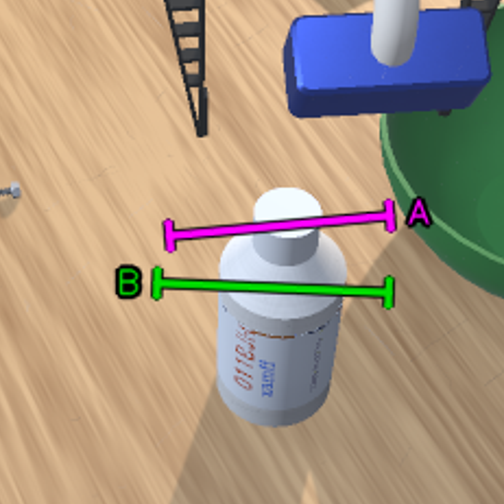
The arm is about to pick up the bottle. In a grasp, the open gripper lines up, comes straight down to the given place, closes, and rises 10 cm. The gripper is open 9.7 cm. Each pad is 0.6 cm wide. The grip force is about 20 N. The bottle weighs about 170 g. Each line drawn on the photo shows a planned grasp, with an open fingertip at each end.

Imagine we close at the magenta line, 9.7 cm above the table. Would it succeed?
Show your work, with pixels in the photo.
Open fingertips: [169, 235] and [389, 215]
Way in: clear.
The fingers overlap it by 2.5 cm from their tips.
They meet a corner or a slope.
That's too steep for friction to hold.
Answer: No.
